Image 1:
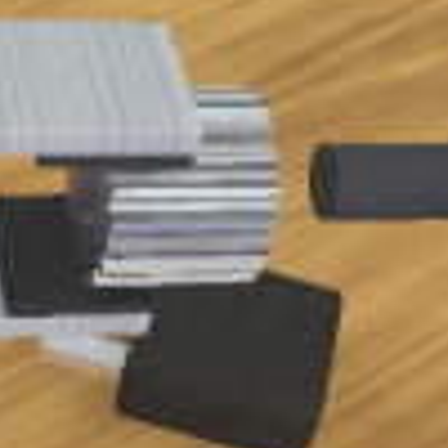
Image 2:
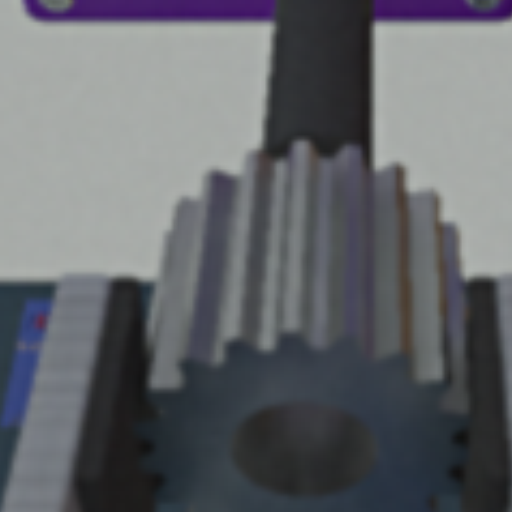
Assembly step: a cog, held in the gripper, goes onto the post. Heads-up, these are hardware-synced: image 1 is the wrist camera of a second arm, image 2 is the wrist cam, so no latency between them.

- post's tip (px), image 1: [323, 182]
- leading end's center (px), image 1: [245, 184]
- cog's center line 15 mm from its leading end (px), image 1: [146, 185]
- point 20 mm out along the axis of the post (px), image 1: [194, 184]
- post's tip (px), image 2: [316, 179]
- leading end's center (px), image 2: [313, 258]
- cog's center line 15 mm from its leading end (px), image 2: [307, 374]
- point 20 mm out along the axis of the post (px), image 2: [309, 317]
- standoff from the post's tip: 12.1 mm
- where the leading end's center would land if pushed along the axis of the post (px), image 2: [316, 179]
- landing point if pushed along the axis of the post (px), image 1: [323, 183]
